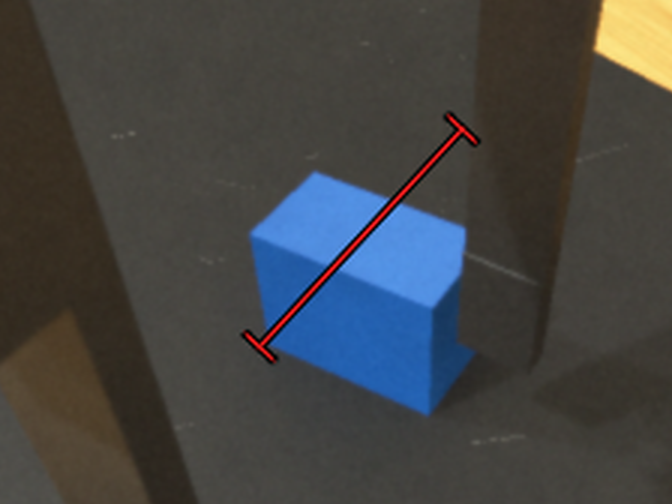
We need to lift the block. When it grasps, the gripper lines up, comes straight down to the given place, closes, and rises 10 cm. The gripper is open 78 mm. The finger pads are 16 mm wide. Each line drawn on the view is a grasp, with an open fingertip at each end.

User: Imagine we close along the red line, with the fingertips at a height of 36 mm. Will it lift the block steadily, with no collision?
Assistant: No
